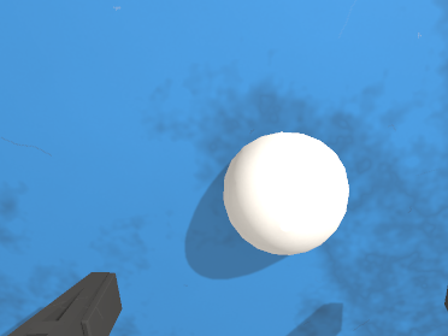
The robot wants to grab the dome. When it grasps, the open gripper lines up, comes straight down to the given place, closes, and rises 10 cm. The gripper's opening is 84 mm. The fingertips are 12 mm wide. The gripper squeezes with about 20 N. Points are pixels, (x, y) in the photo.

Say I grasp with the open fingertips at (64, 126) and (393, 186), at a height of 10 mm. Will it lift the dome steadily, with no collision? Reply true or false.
false
